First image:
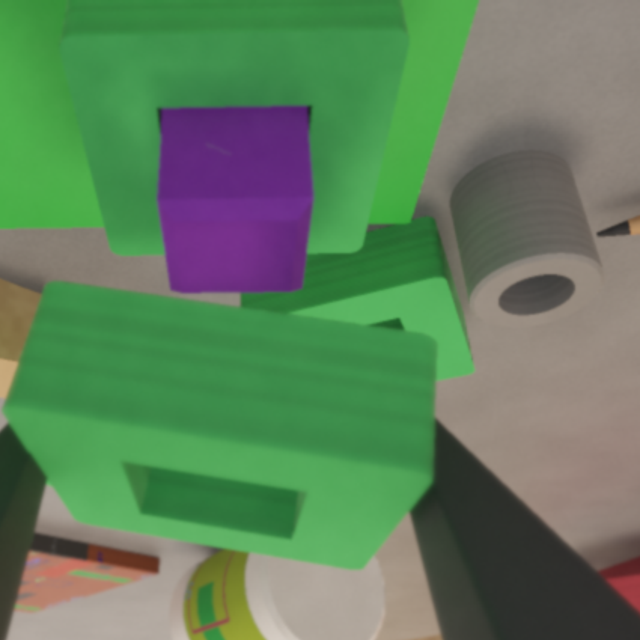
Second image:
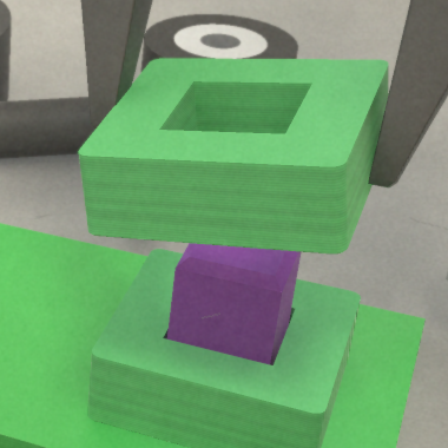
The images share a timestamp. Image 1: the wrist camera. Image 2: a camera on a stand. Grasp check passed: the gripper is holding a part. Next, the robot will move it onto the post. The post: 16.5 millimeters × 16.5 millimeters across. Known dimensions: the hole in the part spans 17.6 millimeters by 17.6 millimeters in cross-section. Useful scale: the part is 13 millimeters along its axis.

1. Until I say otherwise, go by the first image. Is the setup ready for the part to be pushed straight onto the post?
No. Swing the part's tail end 10 deg right, pivoting on its leading end. Shift the part 6.2 mm closer to the camera. Then slide it straight on.
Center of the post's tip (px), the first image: (235, 259)
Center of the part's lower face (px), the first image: (235, 392)
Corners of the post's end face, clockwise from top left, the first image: (172, 221), (298, 220), (290, 292), (181, 293)
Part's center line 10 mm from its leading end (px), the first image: (219, 476)
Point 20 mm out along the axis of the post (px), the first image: (237, 419)
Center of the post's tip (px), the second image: (241, 245)
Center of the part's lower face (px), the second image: (241, 186)
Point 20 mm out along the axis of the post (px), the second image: (257, 132)
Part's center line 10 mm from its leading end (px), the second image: (237, 125)
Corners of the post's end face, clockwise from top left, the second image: (210, 218), (292, 235), (274, 275), (189, 256)
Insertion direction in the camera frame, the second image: [0.02, 0.86, 0.51]
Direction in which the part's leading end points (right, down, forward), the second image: [0.18, 0.87, 0.45]
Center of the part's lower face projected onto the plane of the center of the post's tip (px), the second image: (230, 264)
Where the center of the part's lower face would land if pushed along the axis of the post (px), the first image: (234, 290)
